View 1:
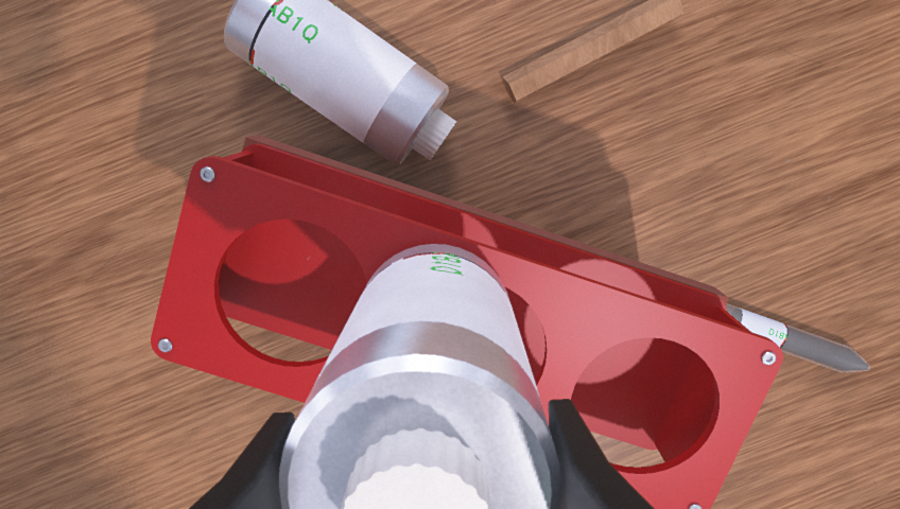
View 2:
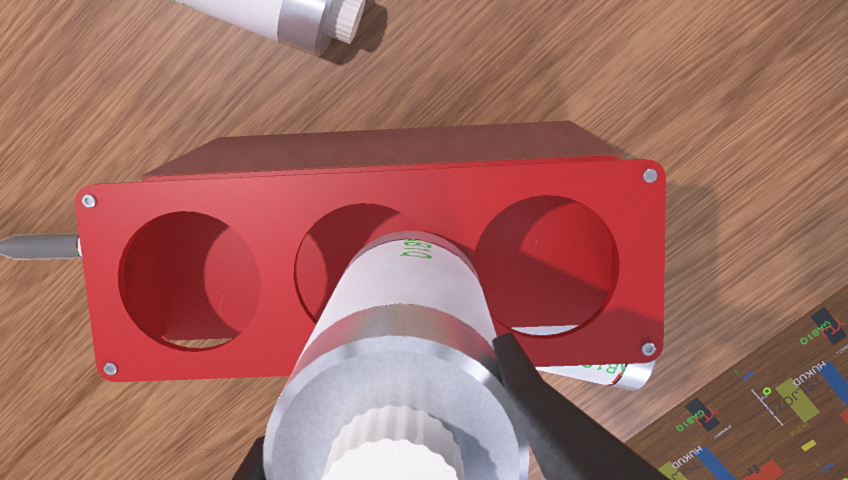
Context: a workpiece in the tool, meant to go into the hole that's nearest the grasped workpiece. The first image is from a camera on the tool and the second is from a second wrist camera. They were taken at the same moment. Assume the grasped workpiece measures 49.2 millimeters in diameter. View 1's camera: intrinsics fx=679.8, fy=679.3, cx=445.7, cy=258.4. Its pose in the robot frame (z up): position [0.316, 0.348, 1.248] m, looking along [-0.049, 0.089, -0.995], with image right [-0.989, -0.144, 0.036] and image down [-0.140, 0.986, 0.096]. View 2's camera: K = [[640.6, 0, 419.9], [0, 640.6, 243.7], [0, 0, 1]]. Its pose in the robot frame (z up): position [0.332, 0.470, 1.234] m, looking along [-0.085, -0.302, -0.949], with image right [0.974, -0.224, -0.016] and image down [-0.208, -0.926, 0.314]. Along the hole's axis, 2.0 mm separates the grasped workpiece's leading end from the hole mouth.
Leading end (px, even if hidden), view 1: (435,317)
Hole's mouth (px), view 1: (471,352)
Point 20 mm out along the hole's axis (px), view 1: (472,377)
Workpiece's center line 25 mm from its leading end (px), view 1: (433,341)
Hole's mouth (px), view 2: (365,275)
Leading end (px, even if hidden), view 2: (410,299)
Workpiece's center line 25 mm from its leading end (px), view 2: (408,322)
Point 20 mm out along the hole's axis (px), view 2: (359,288)
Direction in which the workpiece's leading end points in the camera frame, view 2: [0.01, -0.20, 0.98]
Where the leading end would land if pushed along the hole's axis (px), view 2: (410,298)
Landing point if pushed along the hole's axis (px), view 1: (435,315)
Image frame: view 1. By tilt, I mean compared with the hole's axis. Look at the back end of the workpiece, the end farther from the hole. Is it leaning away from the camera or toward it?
Toward it
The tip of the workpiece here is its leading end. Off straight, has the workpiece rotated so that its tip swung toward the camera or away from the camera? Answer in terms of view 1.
Away from the camera
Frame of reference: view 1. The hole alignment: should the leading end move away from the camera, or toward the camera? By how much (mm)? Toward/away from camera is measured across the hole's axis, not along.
Away, 12.9 mm
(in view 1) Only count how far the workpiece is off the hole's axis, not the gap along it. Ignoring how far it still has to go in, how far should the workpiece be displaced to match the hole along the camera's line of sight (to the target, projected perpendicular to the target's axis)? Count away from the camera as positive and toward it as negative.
+12.9 mm
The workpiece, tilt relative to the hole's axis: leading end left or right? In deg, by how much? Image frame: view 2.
Left, 1 degree
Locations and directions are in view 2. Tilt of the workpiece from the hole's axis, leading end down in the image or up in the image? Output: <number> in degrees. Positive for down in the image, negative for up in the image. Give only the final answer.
-2
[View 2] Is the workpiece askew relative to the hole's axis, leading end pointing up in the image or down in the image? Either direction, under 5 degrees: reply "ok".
ok
